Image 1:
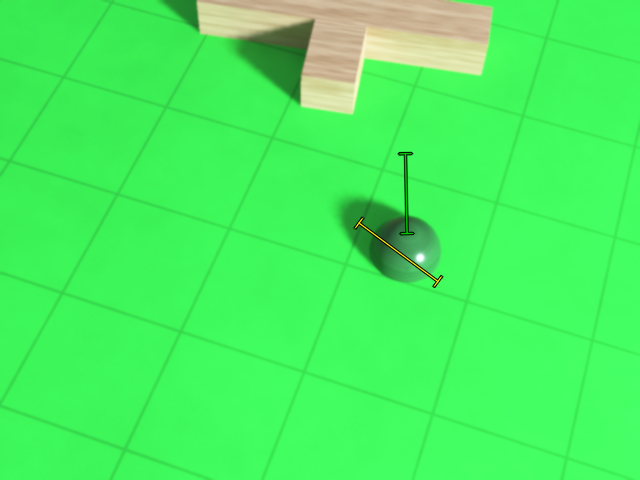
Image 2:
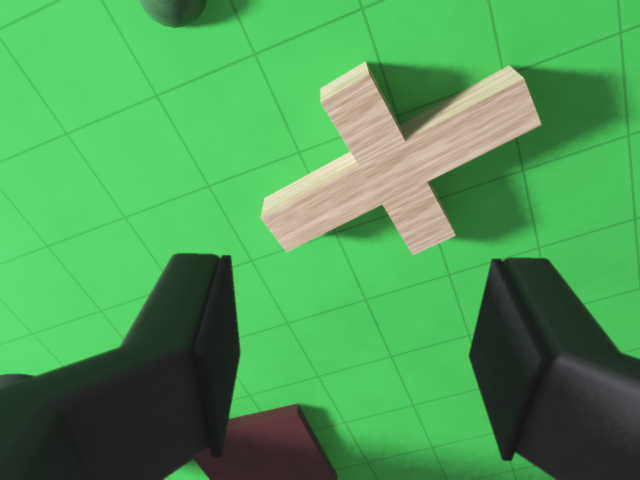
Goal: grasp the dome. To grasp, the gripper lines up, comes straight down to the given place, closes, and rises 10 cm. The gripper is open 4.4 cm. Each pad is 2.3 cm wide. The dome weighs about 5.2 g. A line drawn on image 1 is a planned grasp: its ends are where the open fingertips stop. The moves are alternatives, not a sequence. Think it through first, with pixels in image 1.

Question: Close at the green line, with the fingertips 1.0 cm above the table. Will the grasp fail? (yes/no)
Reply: Open fingertips: (407, 233) and (405, 153)
Way in: a finger hits the dome at (409, 229).
Answer: yes

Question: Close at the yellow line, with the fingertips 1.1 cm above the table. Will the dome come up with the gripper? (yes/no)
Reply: Open fingertips: (359, 223) and (437, 281)
Way in: clear.
The fingers overlap it by 0.6 cm from their tips.
They meet a corner or a slope.
That's too steep for friction to hold.
Answer: no
